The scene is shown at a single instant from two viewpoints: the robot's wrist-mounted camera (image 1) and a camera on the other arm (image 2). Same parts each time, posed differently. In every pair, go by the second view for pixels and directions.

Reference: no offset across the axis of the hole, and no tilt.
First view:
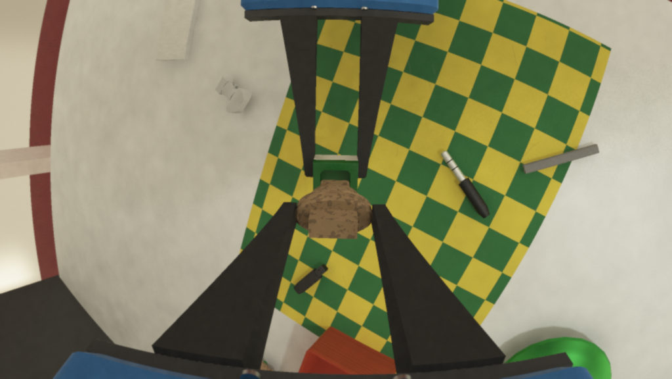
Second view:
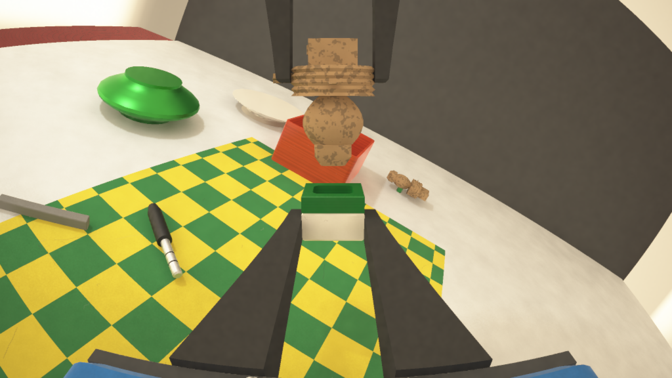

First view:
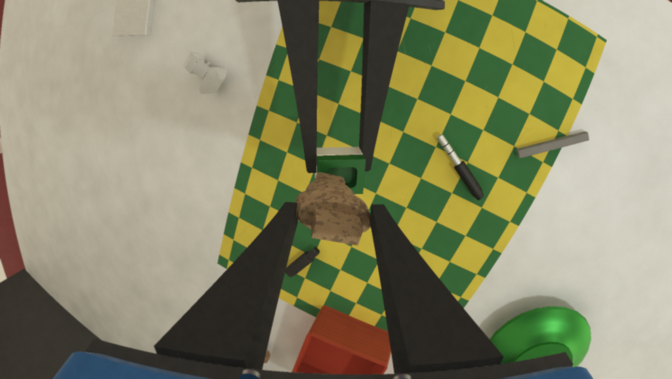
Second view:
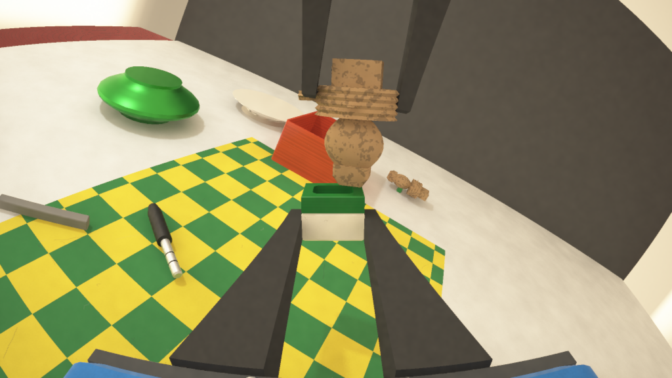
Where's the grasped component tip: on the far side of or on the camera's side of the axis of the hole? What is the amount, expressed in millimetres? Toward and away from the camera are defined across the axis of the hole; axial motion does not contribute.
Far side, 0.2 mm
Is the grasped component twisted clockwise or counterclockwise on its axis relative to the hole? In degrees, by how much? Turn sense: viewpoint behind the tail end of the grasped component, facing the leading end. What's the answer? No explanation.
Clockwise, 14°
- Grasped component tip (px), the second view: (351, 183)
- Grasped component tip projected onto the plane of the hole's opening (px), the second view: (351, 189)
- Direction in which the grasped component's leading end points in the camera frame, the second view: [-0.05, 0.95, 0.32]
